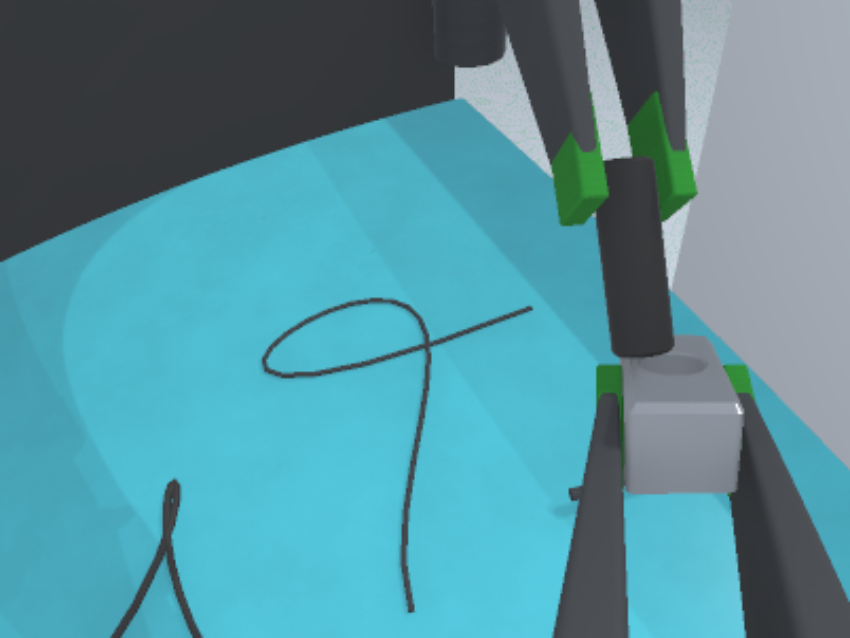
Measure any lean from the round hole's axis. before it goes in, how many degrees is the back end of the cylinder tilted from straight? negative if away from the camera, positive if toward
-8°
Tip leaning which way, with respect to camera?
Toward the camera.
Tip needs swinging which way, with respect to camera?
Away from the camera.
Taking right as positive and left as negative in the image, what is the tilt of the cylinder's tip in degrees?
8°
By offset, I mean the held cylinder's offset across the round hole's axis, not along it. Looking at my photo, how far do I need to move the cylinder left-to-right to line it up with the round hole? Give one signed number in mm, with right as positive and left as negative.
+7.2 mm
